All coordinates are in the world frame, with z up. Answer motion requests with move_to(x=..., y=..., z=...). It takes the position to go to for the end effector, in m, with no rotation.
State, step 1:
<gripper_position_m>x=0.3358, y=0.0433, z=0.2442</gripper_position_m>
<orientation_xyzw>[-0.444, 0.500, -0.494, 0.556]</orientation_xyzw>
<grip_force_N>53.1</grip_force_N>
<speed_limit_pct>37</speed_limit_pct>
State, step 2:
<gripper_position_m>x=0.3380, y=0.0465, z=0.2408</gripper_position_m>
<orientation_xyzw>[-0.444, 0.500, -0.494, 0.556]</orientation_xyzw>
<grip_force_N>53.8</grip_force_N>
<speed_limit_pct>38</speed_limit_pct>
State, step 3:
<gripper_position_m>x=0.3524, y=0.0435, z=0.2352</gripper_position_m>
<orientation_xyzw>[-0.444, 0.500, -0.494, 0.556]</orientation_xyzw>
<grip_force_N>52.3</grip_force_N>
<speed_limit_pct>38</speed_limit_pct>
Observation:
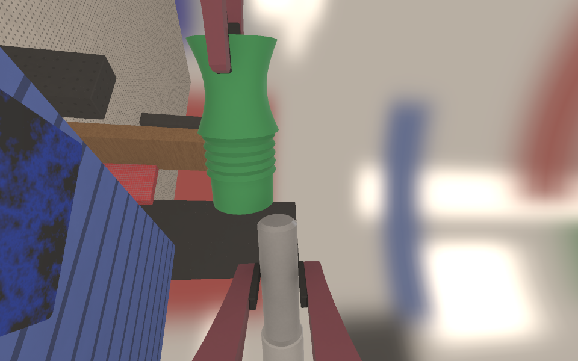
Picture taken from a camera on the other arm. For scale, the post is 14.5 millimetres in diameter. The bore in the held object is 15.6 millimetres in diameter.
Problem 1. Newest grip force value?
52.3 N
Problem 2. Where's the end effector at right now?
x=0.3524, y=0.0435, z=0.2352
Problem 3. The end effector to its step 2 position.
move_to(x=0.3380, y=0.0465, z=0.2408)
